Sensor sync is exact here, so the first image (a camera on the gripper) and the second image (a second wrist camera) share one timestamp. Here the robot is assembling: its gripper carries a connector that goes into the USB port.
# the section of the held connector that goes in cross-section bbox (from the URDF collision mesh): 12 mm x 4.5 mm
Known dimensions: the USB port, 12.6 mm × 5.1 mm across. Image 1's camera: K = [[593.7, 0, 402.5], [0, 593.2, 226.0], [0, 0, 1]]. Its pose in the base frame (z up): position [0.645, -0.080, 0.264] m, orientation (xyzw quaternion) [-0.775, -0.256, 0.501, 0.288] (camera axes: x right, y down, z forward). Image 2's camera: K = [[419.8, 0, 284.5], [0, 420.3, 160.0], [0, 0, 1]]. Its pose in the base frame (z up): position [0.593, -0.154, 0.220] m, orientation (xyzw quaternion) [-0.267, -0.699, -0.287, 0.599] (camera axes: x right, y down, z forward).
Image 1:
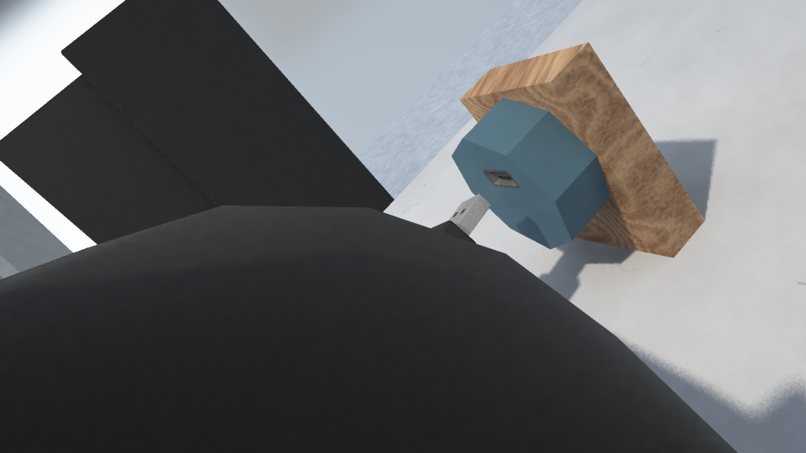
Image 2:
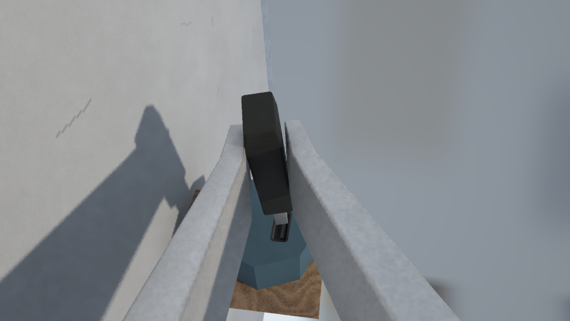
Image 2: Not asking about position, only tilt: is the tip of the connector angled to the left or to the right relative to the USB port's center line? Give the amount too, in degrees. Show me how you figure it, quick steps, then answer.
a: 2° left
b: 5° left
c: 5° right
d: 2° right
Tip at [280, 209]
50 mm back along its center line: [260, 120]
If it were straight, that would be at [273, 101]
The difference has a component of 14.5 px to the left
At about 3.63 px/mm, that's 14.5 / 3.63 = 4.0 mm
Its tail end leans asin(4.0 / 50) = 5° that way, so its tip points to the right
Answer: c
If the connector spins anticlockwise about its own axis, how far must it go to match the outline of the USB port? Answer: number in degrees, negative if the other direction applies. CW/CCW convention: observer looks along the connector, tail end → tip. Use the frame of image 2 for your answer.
-13
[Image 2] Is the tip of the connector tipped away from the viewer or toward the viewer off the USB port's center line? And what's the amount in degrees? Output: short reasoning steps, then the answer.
Tip at [280, 209]
50 mm back along its center line: [260, 120]
If it were straight, that would be at [273, 101]
The difference has a component of 16.5 px toward the viewer
At about 2.31 px/mm, that's 16.5 / 2.31 = 7.1 mm
Its tail end leans asin(7.1 / 50) = 8° that way, so its tip points away from the viewer
Answer: Away, 8°
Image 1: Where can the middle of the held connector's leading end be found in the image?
[476, 203]
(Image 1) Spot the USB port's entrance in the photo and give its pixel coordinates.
[500, 178]
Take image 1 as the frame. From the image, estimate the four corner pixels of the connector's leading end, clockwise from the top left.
[461, 202], [480, 193], [492, 204], [473, 212]
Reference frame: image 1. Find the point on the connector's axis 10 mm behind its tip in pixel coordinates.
[456, 230]
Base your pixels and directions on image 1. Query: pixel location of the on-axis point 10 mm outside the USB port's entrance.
[476, 203]
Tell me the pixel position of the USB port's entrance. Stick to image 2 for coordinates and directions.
[281, 225]
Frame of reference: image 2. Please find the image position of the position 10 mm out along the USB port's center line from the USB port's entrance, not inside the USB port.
[280, 210]
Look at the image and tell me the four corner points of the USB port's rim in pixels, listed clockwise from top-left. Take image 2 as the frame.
[277, 212], [290, 213], [285, 240], [272, 239]
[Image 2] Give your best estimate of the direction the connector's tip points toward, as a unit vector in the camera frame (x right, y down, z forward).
[0.10, 0.58, 0.81]
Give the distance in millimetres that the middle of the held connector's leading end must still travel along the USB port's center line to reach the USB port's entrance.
9.7 mm
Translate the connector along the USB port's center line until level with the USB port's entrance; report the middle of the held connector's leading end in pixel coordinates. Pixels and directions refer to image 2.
[281, 225]
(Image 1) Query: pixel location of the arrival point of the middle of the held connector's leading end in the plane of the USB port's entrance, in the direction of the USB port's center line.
[499, 178]
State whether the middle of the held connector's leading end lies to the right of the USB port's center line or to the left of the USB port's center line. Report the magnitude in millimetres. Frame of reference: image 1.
Left, 0.1 mm
